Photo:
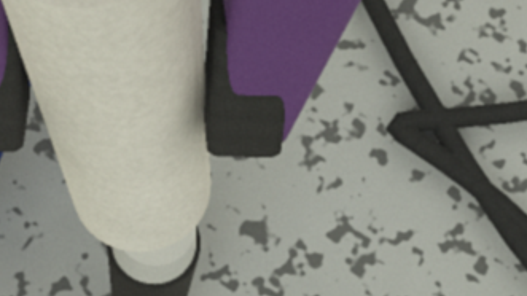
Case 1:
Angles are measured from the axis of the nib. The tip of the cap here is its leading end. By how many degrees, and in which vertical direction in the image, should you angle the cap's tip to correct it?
7° up
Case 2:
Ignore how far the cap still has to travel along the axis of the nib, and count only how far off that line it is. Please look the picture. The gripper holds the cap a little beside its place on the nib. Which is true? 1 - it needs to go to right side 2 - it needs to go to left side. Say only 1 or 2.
1
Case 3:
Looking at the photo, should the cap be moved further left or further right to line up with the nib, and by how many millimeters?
Further right, 2.5 mm
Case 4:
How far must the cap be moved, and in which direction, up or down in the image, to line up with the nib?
3.5 mm up
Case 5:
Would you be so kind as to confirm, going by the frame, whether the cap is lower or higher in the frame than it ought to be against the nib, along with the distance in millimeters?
Lower, 3.5 mm
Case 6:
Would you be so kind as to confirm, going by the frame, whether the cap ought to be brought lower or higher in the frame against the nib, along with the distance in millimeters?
Higher, 3.5 mm
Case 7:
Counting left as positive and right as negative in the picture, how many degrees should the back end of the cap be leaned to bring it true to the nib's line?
-5°
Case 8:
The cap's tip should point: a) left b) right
a
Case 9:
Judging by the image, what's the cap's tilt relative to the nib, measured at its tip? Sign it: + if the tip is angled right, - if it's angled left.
5°
